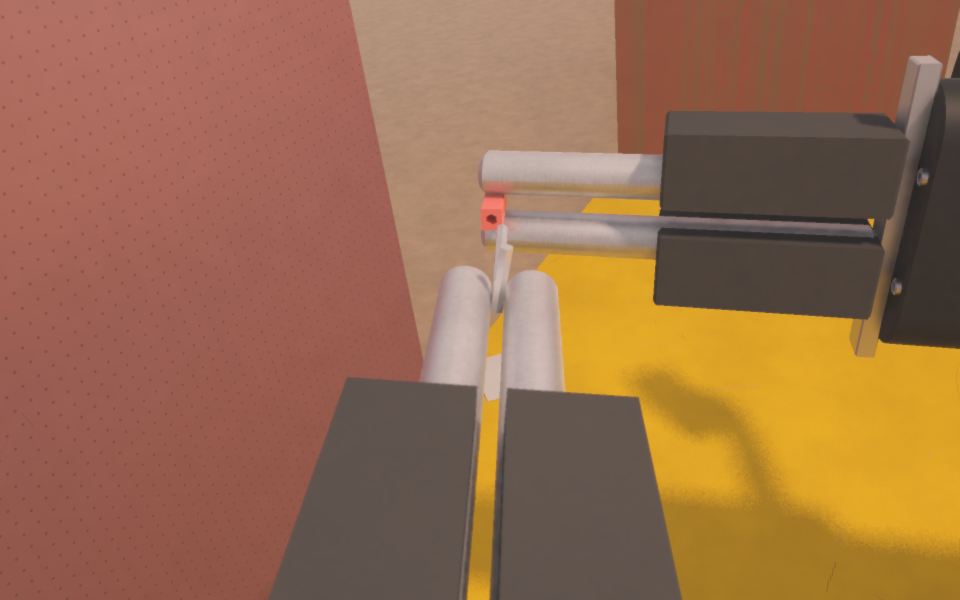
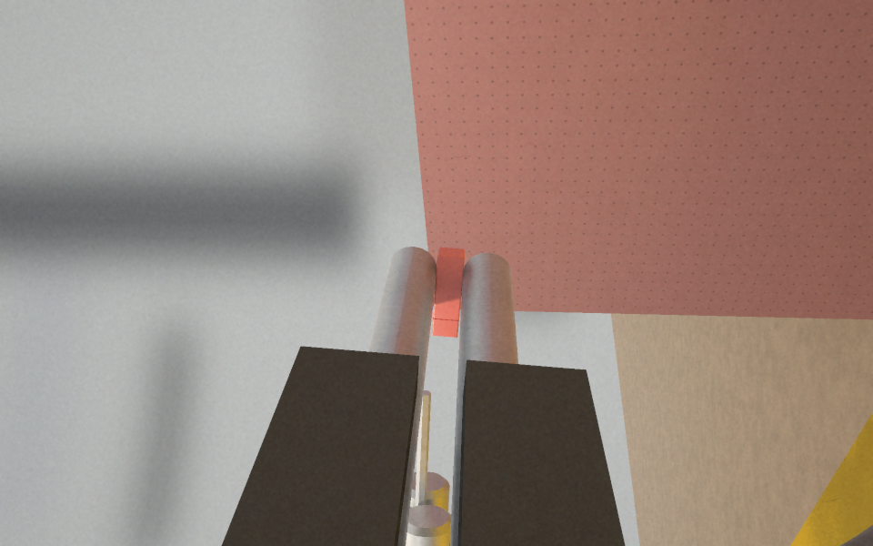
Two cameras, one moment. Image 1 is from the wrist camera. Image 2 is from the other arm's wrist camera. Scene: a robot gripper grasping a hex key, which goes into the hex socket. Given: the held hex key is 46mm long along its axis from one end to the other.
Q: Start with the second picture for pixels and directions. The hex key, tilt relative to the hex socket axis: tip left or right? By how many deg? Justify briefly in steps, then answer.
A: Tip at [425, 392]
30 mm back along its center line: [421, 480]
If it were straight, that would be at [419, 478]
The difference has a component of 2.6 px right
At about 3.31 px/mm, that's 2.6 / 3.31 = 0.8 mm
Its back end leans asin(0.8 / 30) = 2° that way, so its tip points left
=> 2° left
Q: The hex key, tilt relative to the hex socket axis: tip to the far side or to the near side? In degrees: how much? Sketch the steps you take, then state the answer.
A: Tip at [425, 392]
30 mm back along its center line: [421, 480]
If it were straight, that would be at [419, 478]
The difference has a component of 2.9 px to the near side
At about 2.14 px/mm, that's 2.9 / 2.14 = 1.4 mm
Its back end leans asin(1.4 / 30) = 3° that way, so its tip points to the far side
=> 3° to the far side
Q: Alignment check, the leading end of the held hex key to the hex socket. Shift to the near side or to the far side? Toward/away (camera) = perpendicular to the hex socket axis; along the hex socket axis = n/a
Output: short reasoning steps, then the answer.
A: The second picture: tip at [425, 392], hex socket at [445, 331]
The first picture: tip at [502, 228], hex socket at [491, 219]
Let g be the gap along the axis, d the offset away from the second picture's camera, and s the offset to the right in the second picture
s ≈ -4.3 mm
In the second picture it looks 17.9 mm out along the axis: 0.9 g - 0.44 d - 0.01 s = 17.9
In the first picture it looks 3.7 mm across the axis (right is positive): -0.97 d + 0.23 s = 3.7
Solving: g = 17.5 mm, d = -4.8 mm
=> Far side
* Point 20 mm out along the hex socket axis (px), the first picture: [485, 245]
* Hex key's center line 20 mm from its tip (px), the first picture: [500, 258]
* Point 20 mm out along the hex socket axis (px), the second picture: [440, 392]
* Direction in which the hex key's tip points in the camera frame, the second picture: [0.04, -0.95, -0.32]
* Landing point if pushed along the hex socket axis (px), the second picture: [429, 337]
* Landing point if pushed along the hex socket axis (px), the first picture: [506, 207]
